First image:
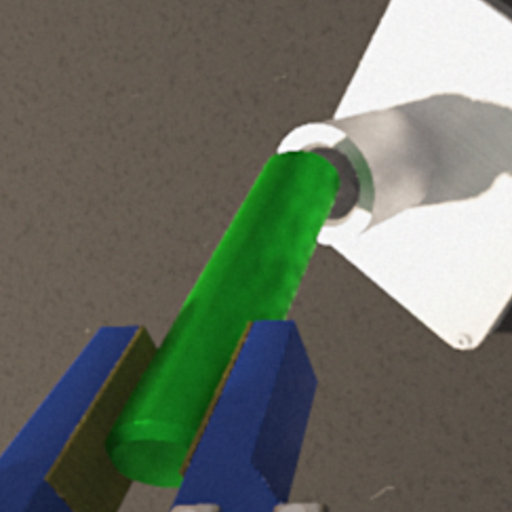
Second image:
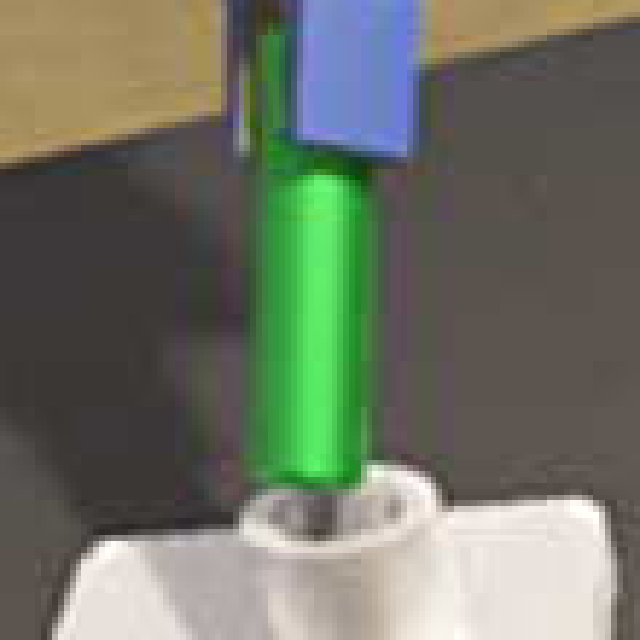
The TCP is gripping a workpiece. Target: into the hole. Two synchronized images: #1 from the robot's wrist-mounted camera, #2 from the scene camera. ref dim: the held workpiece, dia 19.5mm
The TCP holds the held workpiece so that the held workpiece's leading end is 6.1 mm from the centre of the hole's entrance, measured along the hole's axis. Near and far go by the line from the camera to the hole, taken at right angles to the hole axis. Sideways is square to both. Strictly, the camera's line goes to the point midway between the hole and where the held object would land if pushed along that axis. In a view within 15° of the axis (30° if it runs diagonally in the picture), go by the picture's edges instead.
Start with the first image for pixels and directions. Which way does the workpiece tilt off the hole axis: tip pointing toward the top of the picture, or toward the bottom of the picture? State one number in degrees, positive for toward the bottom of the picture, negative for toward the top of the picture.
-30
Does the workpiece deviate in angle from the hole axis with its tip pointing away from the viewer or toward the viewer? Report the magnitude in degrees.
11° away
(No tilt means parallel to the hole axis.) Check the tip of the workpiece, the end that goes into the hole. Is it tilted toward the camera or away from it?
Away from it
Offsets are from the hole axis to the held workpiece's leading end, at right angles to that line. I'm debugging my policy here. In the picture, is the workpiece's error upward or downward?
Upward
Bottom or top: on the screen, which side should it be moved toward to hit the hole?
bottom
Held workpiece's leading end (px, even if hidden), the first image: (305, 173)
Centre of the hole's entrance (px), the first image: (323, 185)
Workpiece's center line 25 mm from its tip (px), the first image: (271, 240)
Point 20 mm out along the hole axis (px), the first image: (267, 206)
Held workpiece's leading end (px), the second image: (307, 488)
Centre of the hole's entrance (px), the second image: (339, 509)
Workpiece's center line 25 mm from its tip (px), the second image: (311, 344)
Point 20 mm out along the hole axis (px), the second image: (313, 406)
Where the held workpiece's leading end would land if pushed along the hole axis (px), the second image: (315, 519)
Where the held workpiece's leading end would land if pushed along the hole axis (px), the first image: (320, 168)
